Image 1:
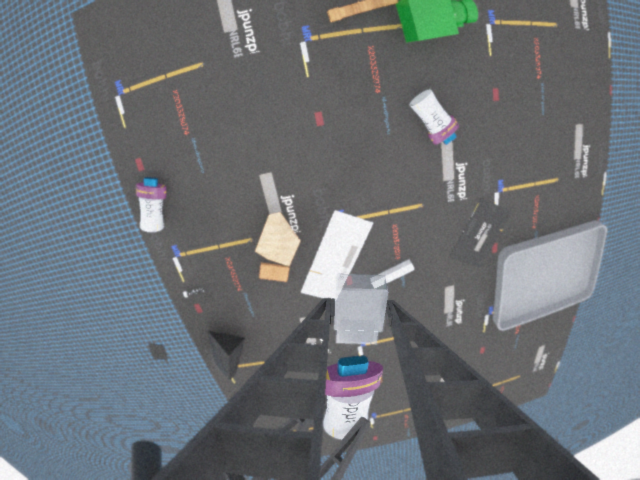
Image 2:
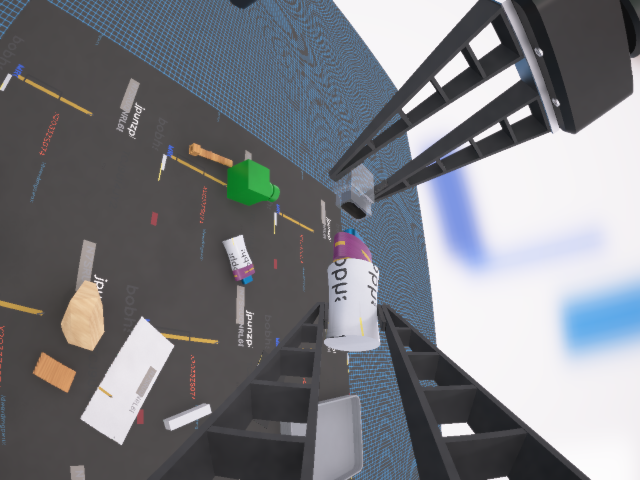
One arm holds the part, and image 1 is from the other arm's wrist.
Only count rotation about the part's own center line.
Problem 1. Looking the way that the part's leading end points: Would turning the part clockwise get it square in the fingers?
yes

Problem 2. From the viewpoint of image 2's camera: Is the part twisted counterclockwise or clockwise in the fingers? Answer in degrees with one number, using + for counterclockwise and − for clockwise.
28

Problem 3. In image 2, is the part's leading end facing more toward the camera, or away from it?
away

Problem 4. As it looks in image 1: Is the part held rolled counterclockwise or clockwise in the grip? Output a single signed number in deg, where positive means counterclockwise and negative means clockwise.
-28
